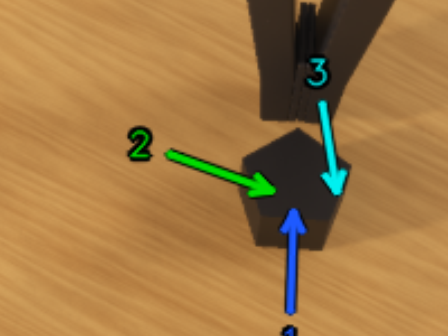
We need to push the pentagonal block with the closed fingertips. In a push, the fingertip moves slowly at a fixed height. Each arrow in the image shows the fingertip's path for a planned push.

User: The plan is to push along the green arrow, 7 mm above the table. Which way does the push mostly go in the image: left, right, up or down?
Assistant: right

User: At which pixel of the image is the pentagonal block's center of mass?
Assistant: (293, 192)

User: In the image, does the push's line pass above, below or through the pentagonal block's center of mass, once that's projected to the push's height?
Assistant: Through it

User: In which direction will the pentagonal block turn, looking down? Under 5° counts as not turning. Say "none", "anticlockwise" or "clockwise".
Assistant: none
